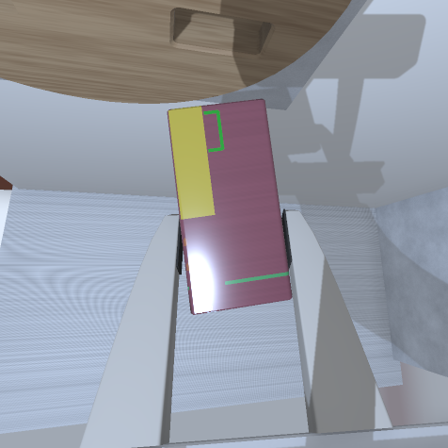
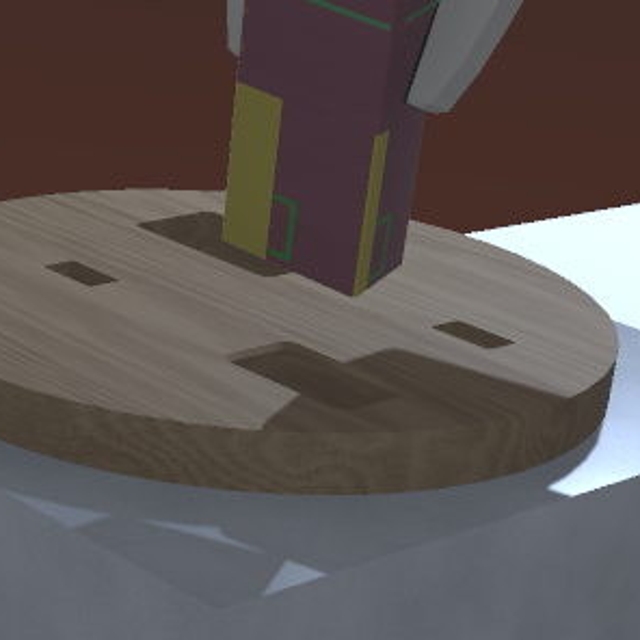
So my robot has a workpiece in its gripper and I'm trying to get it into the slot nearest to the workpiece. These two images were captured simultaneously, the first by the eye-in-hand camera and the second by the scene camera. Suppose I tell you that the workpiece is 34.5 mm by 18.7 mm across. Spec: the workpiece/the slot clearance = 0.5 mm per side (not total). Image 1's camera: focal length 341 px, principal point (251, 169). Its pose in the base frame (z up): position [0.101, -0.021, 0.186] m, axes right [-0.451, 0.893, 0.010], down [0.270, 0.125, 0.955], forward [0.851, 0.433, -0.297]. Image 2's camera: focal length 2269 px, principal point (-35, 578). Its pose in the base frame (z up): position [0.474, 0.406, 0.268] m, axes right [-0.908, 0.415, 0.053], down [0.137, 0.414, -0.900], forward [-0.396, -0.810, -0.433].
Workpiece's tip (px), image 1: (217, 110)
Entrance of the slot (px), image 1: (221, 36)
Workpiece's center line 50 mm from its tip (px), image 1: (234, 245)
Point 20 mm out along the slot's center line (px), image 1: (220, 82)
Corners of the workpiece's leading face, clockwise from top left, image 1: (167, 109), (263, 98), (259, 110), (176, 120)
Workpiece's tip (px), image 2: (311, 252)
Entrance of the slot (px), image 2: (314, 374)
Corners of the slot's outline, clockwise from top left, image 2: (225, 357), (288, 342), (405, 391), (341, 408)
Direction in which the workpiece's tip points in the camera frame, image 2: [-0.01, 0.76, 0.65]
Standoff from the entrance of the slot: 28.4 mm
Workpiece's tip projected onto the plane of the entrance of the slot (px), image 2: (295, 378)
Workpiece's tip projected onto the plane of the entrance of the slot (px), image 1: (218, 45)
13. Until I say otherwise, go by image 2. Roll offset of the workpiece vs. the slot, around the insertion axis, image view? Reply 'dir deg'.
ccw 11
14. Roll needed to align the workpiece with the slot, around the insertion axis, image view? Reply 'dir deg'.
cw 11
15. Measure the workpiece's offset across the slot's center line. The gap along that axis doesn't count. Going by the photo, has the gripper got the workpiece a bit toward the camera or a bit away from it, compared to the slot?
A bit toward the camera, 4.2 mm.
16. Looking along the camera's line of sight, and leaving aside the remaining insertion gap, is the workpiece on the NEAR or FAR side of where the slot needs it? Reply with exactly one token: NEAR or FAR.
NEAR
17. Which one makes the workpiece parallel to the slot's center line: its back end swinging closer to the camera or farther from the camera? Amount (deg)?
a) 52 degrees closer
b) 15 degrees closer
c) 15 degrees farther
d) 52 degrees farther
c
